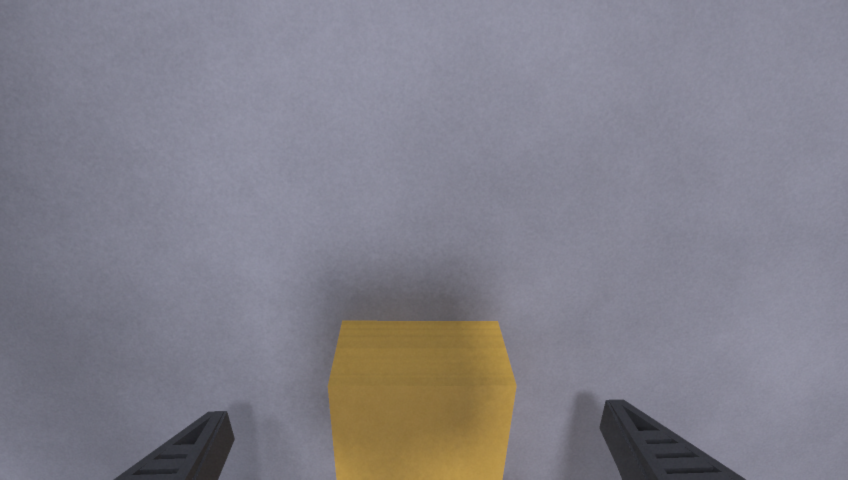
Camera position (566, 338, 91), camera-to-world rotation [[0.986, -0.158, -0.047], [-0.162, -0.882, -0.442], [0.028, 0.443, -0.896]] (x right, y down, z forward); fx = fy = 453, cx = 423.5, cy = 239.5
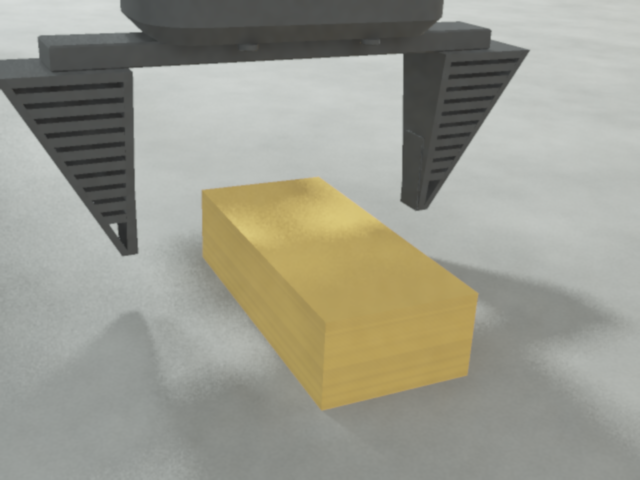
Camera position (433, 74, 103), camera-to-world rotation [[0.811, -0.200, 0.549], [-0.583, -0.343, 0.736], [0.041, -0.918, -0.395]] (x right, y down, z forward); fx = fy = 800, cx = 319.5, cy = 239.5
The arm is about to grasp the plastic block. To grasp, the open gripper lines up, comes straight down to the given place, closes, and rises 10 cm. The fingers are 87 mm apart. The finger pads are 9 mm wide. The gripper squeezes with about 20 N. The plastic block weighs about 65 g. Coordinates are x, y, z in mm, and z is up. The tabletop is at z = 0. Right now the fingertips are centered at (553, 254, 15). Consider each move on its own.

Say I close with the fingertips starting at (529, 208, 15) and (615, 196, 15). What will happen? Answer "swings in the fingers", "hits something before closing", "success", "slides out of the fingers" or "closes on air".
hits something before closing

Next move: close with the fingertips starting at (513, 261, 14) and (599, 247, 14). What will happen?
It's held firmly, and lifts cleanly.

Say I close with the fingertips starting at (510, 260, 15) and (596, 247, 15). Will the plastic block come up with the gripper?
Yes

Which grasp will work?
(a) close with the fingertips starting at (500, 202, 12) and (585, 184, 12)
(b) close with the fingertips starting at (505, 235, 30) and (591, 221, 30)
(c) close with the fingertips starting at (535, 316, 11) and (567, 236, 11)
(a)

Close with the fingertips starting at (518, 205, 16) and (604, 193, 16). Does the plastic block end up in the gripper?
Yes.

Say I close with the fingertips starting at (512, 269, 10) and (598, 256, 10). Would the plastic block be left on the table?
No

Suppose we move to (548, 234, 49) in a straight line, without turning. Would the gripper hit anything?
No.

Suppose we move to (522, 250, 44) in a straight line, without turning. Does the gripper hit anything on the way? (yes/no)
no

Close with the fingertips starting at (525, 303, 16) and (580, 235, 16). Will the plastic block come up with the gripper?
No

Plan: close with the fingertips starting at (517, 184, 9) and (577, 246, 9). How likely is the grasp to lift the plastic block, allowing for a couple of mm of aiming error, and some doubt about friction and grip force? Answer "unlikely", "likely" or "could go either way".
could go either way

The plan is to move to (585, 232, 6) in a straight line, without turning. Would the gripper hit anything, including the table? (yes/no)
yes
